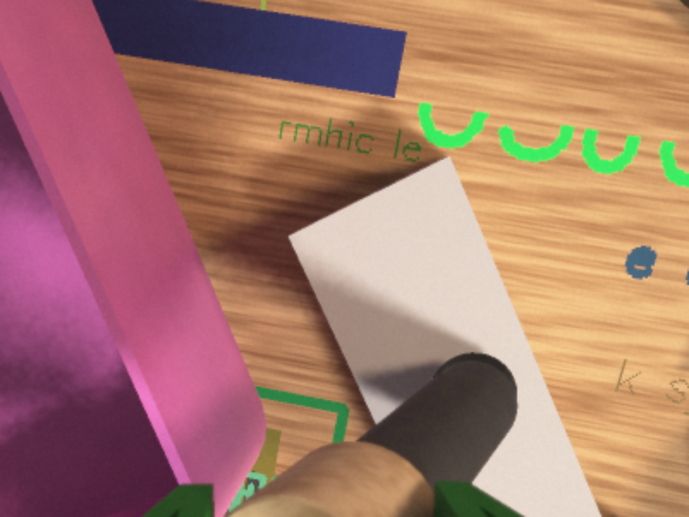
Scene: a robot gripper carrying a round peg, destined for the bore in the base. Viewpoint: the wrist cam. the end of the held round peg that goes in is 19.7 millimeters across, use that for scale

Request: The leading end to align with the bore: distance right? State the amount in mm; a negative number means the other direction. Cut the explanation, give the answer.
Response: 0.0
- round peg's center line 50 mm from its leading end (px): (414,465)
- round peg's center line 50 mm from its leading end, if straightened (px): (485,473)
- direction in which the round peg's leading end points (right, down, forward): [0.40, -0.28, 0.87]
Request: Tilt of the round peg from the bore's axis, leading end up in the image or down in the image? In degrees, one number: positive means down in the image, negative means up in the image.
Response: 0
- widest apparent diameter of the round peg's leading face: 71 px
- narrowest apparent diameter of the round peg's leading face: 68 px
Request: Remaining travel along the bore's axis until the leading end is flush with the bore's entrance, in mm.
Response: Unclear when looking along the axis: roughly 0 to 11 mm. A look from the side would help.
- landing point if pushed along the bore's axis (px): (472,395)
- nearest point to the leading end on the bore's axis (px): (473,403)
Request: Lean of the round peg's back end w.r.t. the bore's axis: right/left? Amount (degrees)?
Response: left, 14°
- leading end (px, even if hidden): (473,403)
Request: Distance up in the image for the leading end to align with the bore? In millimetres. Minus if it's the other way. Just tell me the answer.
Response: 0.0
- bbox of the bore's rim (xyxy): [428, 352, 517, 437]
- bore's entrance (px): (472,395)
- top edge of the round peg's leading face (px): (476,368)
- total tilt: 14°
